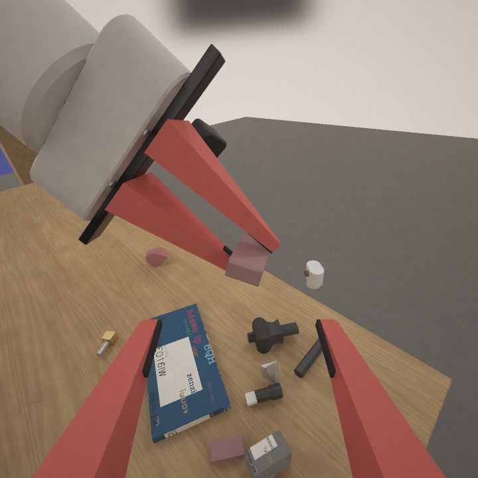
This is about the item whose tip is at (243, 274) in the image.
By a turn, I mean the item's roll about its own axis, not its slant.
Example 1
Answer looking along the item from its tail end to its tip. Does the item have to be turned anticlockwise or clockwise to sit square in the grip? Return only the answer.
Anticlockwise
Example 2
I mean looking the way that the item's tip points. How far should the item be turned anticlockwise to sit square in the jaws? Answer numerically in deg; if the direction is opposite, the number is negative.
28
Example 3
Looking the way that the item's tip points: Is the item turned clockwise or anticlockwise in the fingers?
Clockwise
